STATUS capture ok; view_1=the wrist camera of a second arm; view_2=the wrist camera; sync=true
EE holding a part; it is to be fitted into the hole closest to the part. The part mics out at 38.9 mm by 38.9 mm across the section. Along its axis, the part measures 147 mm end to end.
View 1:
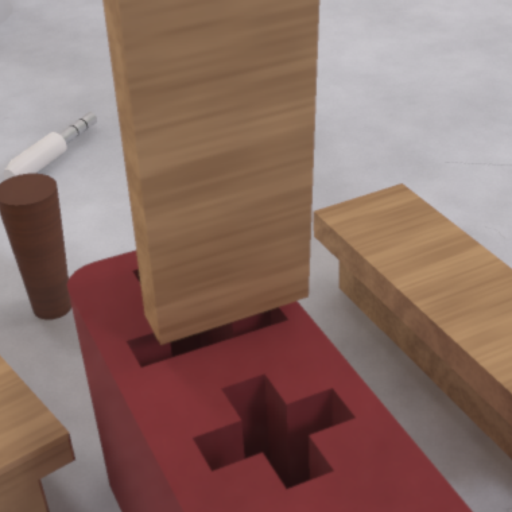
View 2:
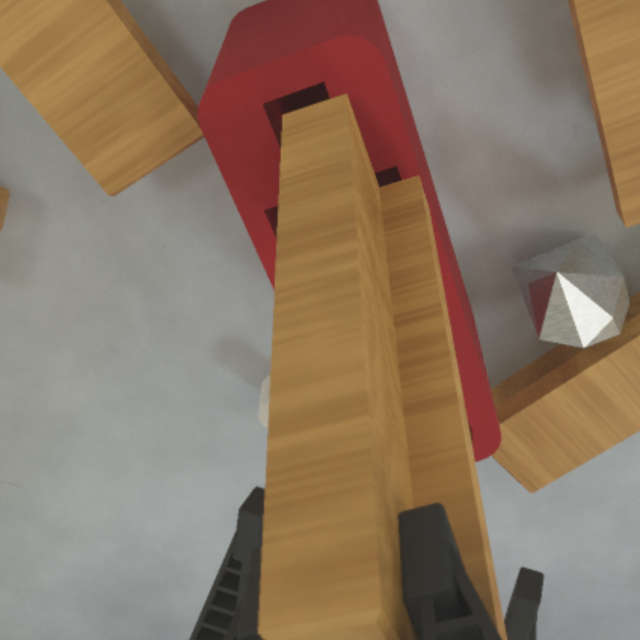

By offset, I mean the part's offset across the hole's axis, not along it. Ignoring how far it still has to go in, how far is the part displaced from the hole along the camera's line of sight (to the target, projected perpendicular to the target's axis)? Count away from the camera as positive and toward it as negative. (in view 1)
+0.8 mm
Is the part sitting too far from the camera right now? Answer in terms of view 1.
Yes
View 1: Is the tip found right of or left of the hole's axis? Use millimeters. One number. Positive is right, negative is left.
5.5
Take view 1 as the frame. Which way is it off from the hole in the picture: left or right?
Right
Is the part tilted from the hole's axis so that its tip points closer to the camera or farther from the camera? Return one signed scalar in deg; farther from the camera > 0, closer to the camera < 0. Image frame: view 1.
7.4
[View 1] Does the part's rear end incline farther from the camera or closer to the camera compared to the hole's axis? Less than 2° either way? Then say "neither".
Closer
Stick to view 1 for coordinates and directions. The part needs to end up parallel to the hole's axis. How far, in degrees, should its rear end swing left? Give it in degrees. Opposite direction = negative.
1.2
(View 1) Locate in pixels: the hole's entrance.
(188, 300)
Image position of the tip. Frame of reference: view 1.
(206, 274)
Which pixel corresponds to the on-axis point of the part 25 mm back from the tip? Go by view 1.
(201, 196)
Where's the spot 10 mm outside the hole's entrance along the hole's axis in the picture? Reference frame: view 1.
(184, 268)
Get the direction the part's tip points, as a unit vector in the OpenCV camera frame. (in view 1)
[-0.02, 0.70, 0.72]
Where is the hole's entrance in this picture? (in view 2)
(318, 161)
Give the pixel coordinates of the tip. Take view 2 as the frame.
(339, 168)
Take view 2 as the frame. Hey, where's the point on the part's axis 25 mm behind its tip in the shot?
(341, 220)
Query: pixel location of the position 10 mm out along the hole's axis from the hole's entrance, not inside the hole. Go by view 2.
(318, 175)
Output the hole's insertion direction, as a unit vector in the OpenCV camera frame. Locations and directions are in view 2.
[0.01, -0.60, 0.80]
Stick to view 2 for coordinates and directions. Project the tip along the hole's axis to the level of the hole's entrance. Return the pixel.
(339, 157)
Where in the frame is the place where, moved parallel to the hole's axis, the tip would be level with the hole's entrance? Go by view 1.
(208, 296)
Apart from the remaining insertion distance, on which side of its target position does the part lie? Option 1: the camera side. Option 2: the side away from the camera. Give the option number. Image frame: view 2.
1
